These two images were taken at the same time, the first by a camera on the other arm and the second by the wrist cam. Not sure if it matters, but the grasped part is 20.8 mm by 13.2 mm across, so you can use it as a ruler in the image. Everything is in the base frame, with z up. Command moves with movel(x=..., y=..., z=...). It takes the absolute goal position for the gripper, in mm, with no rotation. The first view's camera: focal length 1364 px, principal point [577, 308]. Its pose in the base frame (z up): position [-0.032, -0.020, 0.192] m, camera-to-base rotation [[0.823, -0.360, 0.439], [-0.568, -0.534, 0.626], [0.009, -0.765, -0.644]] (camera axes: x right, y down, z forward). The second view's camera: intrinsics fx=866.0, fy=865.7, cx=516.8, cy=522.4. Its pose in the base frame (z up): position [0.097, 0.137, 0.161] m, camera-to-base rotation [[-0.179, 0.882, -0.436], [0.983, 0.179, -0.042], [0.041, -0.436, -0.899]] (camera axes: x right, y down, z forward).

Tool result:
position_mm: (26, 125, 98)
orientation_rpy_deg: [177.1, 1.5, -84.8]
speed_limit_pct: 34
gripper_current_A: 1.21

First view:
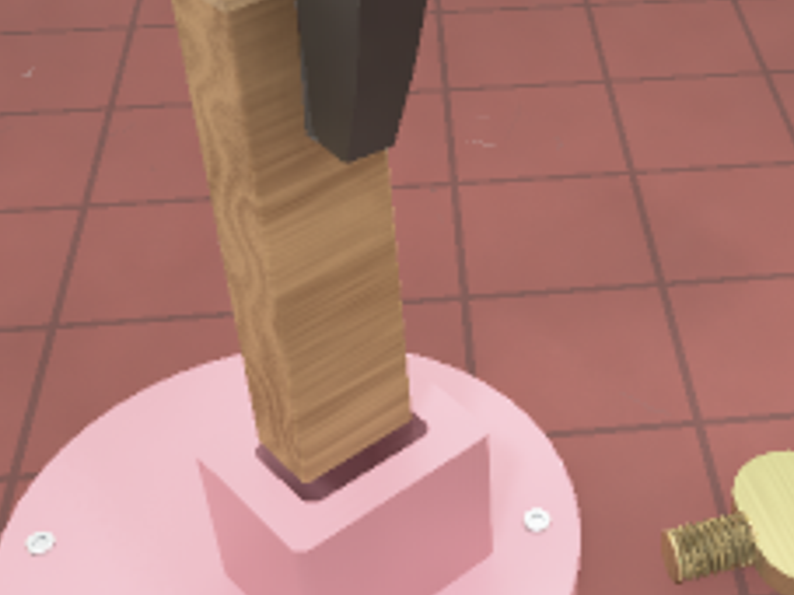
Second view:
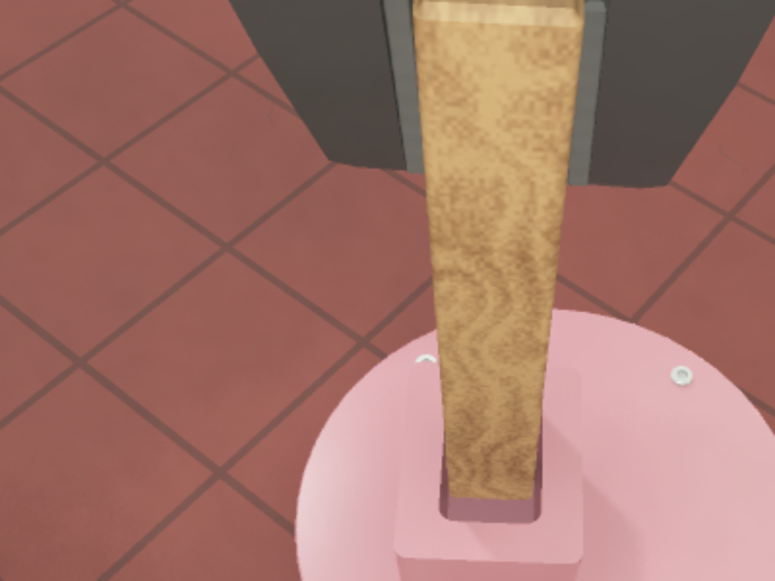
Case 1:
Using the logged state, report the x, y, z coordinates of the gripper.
(26, 125, 98)
